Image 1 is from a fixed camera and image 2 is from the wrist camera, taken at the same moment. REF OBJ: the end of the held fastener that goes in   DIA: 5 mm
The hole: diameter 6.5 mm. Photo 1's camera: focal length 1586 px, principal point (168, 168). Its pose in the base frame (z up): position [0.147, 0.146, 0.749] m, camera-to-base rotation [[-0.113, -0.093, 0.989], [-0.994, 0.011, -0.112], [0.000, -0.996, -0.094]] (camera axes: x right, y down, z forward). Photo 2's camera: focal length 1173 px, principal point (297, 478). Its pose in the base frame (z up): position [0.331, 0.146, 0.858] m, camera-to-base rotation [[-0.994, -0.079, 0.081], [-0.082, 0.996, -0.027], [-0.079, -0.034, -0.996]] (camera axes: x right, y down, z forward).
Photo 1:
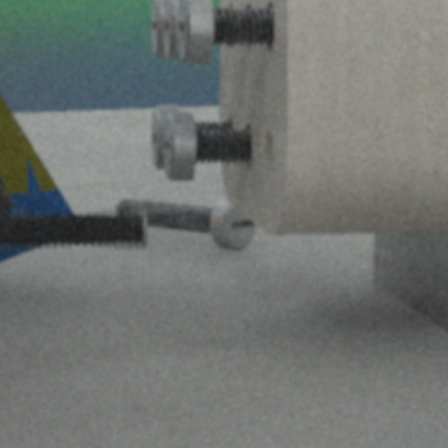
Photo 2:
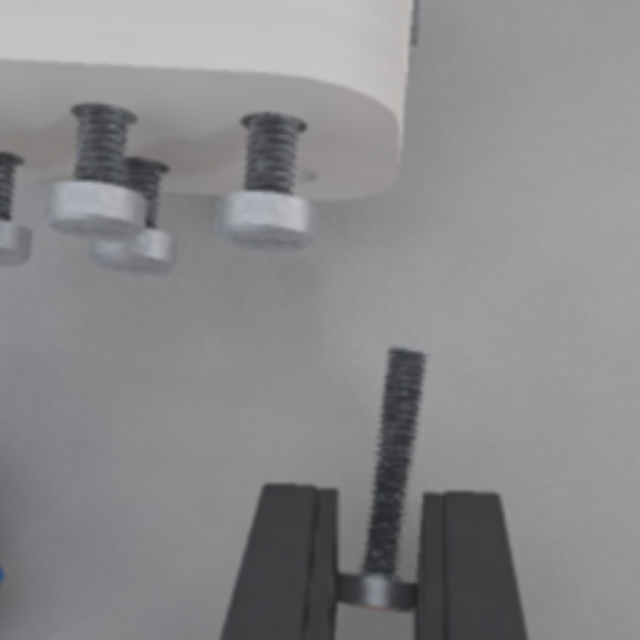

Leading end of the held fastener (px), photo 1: (146, 229)
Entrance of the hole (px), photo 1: (269, 156)
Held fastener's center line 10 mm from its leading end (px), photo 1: (61, 229)
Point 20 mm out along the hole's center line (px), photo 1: (112, 157)
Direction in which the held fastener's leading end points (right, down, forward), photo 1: [1.00, 0.00, 0.06]
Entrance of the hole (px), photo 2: (288, 174)
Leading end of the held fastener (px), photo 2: (408, 349)
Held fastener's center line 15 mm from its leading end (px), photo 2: (391, 480)
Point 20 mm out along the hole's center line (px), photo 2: (273, 356)
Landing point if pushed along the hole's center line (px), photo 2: (420, 200)
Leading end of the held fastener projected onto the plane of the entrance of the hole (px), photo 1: (290, 226)
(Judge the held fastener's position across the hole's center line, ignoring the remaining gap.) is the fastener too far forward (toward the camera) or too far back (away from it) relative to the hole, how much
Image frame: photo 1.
too far forward, 13.7 mm
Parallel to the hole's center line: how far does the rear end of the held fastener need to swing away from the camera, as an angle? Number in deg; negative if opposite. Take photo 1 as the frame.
-3.0
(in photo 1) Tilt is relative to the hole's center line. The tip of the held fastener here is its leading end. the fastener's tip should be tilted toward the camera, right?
no
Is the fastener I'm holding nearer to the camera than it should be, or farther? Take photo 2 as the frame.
It's farther than it should be.
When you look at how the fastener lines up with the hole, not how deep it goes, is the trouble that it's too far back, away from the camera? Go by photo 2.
Yes
